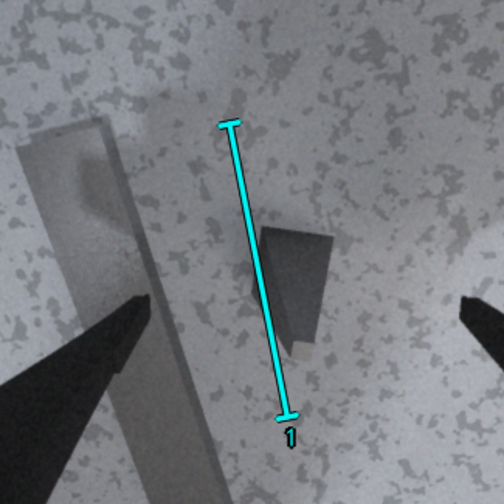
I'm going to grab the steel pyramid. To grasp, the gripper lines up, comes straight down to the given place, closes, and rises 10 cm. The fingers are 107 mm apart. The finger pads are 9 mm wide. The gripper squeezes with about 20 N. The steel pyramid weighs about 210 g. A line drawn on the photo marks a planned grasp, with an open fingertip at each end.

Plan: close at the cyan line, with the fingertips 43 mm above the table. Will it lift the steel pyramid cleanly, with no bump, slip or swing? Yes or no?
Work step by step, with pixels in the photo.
Open fingertips: [229, 124] and [287, 417]
Way in: clear.
The fingers overlap it by 13 mm from their tips.
They meet a corner or a slope.
That's too steep for friction to hold.
Answer: No
